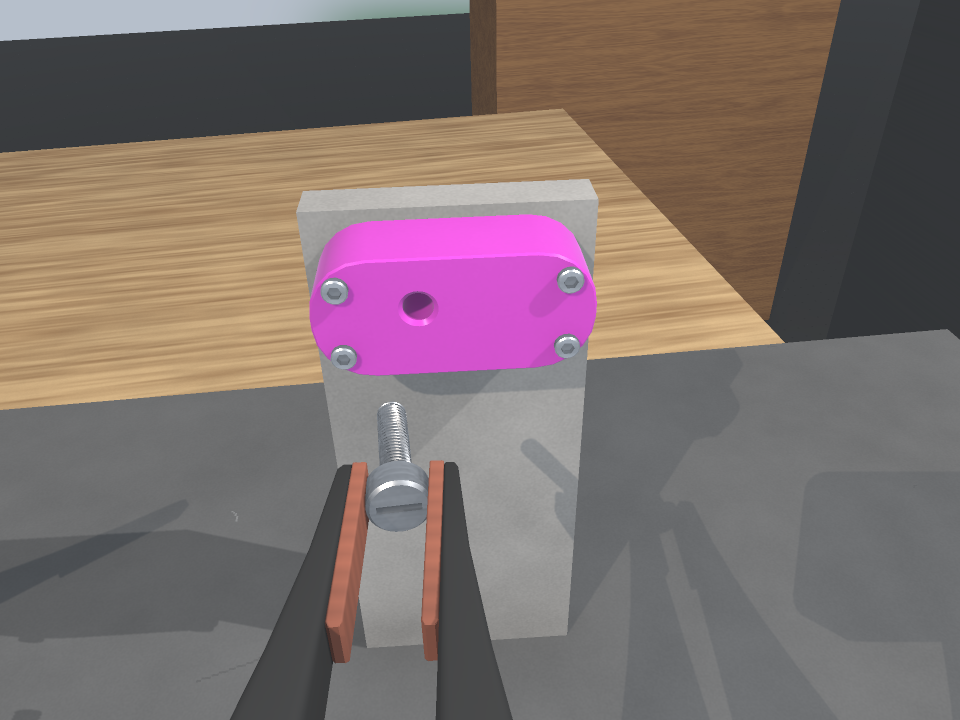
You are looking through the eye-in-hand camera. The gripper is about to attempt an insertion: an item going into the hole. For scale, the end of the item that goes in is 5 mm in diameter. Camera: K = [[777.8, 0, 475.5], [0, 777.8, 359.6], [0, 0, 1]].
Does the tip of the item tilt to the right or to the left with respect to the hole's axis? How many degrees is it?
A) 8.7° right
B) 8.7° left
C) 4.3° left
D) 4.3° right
C
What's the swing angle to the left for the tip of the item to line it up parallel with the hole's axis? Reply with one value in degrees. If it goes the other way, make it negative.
-4.3
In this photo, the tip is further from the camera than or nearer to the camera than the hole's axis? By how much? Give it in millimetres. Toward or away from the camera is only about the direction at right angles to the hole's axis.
8 mm further
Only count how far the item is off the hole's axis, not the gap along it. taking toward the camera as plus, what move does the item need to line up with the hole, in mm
+8 mm
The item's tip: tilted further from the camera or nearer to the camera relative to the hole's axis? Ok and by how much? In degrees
4.6° further
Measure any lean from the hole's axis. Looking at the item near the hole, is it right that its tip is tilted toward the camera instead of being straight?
No
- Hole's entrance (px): (418, 309)
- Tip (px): (391, 413)
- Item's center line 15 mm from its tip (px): (395, 467)
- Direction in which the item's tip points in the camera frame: [-0.14, -0.50, 0.86]
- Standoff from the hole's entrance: 22 mm
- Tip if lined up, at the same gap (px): (418, 377)
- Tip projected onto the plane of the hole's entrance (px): (394, 342)
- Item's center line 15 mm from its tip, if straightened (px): (388, 473)
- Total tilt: 6.3°
